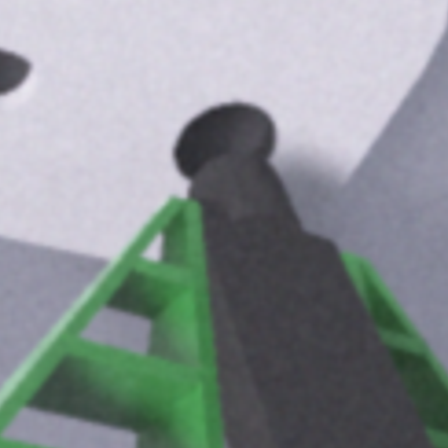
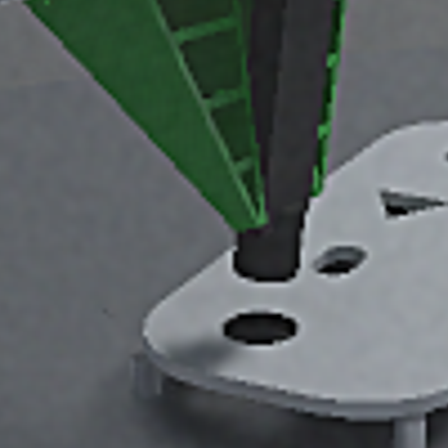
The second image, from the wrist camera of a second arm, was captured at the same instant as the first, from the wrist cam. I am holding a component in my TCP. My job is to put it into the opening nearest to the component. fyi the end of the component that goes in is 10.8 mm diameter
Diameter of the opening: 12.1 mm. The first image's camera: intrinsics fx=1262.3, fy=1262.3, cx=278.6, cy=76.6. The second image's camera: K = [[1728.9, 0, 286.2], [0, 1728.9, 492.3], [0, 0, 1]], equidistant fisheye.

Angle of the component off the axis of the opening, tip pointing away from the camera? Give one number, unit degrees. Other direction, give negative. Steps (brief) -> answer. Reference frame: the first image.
If it were straight, the component would be seen about 44° from end-on
It's seen about 37° from end-on
Its tail end leans 44 - 37 = 7° closer to the camera, so its tip points farther from the camera
=> 7

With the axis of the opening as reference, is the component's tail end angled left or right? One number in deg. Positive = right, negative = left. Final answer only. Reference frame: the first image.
-1

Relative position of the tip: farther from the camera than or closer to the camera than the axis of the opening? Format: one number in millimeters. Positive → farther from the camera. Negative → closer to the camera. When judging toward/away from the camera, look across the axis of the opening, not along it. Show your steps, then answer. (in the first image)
The first image: tip at [233, 191], opening at [225, 145]
The second image: tip at [265, 272], opening at [259, 328]
Let g be the gap along the axis, d the offset away from the first image's camera, and s the offset to the right in the first image
s ≈ -1.4 mm
In the first image it looks 5.0 mm out along the axis: 0.67 g + 0.75 d + 0.01 s = 5.0
In the second image it looks 9.1 mm out along the axis: 0.9 g - 0.16 d - 0.4 s = 9.1
Solving: g = 9.2 mm, d = -1.5 mm
=> -1.5
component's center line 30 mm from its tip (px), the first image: [305, 375]
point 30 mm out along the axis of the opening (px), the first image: [308, 328]
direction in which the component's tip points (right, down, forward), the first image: [-0.25, -0.48, 0.84]
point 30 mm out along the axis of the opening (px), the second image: [258, 156]
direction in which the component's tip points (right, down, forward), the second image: [-0.10, 0.89, 0.45]
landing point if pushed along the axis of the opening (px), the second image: [265, 323]
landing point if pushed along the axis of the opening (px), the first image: [211, 141]

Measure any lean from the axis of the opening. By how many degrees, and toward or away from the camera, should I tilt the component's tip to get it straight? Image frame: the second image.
4 degrees, away from the camera.
